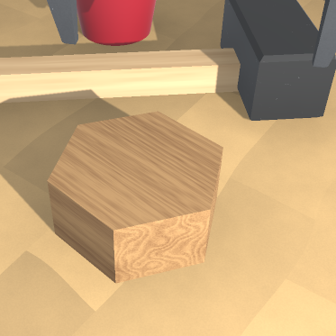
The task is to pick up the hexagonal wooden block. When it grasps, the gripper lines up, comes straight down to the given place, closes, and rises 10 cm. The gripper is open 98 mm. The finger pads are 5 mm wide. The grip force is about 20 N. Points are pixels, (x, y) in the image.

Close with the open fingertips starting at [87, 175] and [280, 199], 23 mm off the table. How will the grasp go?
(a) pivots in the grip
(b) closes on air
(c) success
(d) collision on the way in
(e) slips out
d
